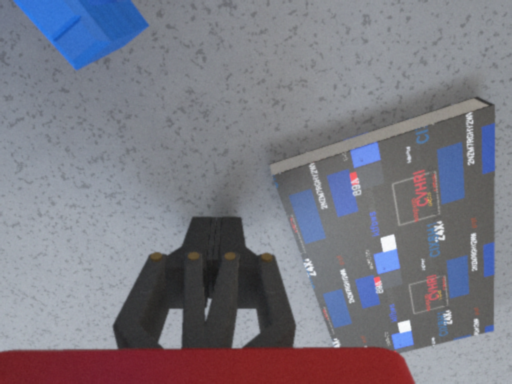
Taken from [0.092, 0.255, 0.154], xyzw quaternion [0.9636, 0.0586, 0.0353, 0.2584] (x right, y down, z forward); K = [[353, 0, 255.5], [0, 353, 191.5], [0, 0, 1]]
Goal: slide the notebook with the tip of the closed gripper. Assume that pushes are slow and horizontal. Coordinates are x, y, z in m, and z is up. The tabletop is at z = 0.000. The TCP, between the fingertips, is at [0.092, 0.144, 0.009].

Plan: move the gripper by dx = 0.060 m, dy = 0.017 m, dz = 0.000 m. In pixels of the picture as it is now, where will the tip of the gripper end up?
[338, 218]

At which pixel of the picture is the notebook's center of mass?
[396, 257]

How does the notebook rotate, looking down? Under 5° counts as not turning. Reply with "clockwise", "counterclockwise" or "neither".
clockwise

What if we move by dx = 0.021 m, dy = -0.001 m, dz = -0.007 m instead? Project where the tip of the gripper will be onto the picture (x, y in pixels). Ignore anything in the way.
[256, 232]

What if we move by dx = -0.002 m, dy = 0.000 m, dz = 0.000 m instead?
[212, 235]

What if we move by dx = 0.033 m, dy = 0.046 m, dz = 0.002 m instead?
[298, 163]

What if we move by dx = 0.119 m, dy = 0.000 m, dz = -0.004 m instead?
[432, 249]

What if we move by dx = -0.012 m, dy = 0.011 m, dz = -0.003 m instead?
[196, 213]

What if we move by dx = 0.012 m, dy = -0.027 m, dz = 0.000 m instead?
[234, 277]
